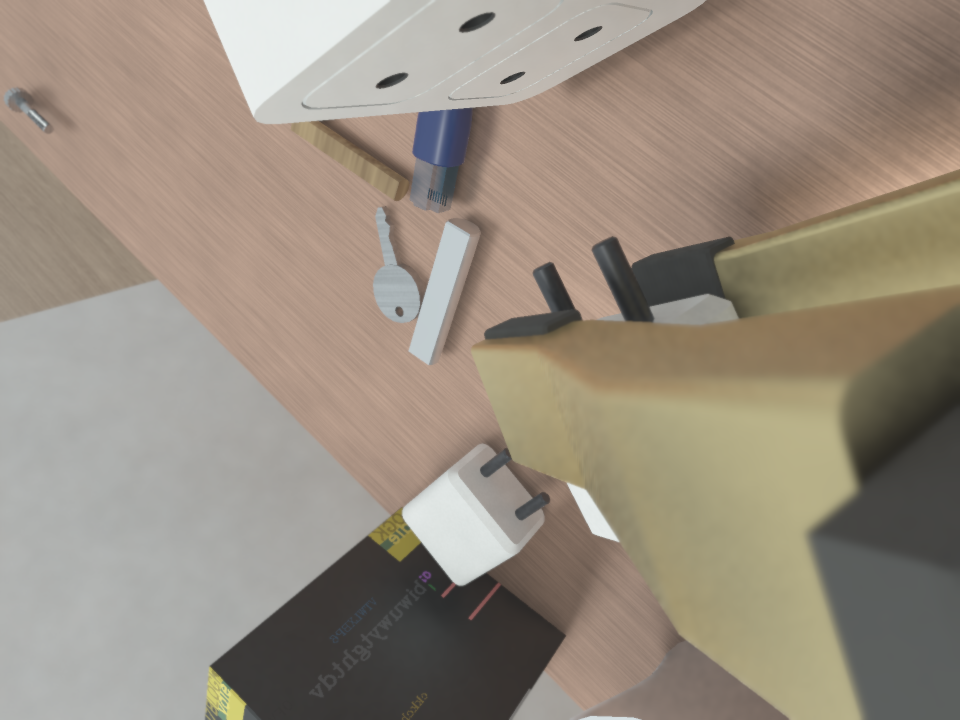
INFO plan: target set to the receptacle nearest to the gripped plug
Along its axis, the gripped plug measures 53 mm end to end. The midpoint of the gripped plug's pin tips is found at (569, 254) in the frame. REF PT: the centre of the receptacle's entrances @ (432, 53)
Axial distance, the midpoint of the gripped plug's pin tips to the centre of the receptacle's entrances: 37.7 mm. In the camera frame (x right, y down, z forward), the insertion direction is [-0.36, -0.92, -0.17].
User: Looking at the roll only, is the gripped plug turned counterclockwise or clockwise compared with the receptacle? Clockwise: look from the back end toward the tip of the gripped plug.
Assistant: counterclockwise
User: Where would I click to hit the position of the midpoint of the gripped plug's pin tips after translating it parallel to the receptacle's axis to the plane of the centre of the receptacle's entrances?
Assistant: (490, 32)
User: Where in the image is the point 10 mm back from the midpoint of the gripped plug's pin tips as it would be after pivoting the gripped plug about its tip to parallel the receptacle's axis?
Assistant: (589, 308)
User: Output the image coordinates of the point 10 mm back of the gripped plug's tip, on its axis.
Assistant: (594, 306)
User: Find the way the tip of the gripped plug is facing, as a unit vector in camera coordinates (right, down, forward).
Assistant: [-0.45, -0.88, -0.14]
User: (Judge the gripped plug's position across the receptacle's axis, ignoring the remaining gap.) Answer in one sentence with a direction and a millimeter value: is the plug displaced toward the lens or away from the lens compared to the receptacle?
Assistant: It is displaced 3 mm away from the lens.
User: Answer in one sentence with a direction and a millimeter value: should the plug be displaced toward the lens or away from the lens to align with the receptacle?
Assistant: It should be displaced 3 mm toward the lens.
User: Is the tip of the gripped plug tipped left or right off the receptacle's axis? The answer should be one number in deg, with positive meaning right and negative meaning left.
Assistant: -6
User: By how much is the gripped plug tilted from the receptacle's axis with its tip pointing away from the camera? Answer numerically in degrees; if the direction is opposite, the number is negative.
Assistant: +1
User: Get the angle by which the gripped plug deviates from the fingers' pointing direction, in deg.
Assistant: 86°
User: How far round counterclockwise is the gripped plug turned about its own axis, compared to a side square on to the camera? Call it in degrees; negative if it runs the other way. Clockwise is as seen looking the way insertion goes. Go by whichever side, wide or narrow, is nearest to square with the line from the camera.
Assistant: -35
